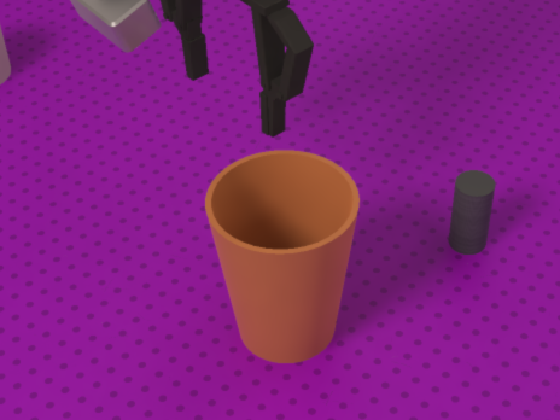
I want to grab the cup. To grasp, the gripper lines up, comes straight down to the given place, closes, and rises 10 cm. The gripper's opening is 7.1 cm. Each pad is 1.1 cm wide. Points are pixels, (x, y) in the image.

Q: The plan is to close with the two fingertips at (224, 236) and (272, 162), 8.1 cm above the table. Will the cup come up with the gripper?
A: No
